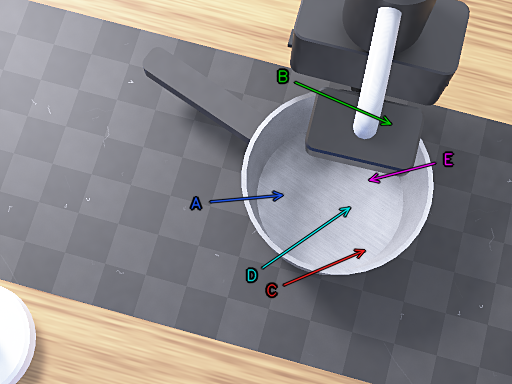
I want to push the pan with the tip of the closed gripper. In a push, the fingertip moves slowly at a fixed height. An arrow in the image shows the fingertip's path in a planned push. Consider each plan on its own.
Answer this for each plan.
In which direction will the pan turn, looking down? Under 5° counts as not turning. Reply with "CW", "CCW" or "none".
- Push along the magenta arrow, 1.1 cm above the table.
none
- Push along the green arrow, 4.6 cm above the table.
CW
